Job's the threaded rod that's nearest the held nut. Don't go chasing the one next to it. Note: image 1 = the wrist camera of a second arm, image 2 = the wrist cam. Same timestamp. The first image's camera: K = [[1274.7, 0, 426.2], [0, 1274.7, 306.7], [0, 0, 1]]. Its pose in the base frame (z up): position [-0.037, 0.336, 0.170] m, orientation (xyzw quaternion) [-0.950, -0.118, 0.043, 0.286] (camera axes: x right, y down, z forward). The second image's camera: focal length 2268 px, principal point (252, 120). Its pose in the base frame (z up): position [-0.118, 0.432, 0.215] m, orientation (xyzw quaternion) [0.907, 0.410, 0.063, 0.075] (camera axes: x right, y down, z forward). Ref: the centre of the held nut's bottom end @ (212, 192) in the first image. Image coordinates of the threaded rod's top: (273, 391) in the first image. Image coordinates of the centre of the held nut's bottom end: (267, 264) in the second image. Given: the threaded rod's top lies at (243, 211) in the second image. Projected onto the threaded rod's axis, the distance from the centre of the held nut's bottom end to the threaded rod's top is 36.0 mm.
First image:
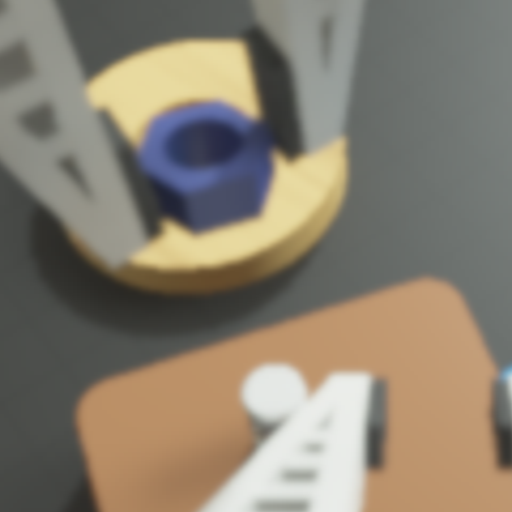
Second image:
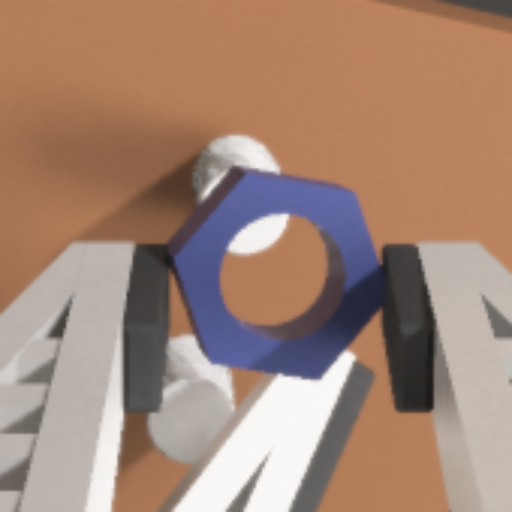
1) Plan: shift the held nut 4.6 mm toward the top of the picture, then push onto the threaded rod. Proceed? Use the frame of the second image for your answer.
No. That move goes the wrong way. Tilt the held nut's tail end 5° left and 7° toward the bottom of the picture, pivoting on its leading end. Shift the held nut 4.6 mm toward the bottom of the picture. Then push it straight on.
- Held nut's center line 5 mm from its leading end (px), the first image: (205, 156)
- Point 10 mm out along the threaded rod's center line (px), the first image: (263, 350)
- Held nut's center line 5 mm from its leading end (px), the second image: (278, 274)
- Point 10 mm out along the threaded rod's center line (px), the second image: (249, 239)
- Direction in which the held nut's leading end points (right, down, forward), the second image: [-0.14, -0.06, 0.99]
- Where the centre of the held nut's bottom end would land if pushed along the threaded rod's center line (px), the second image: (242, 158)
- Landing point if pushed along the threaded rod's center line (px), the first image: (254, 366)
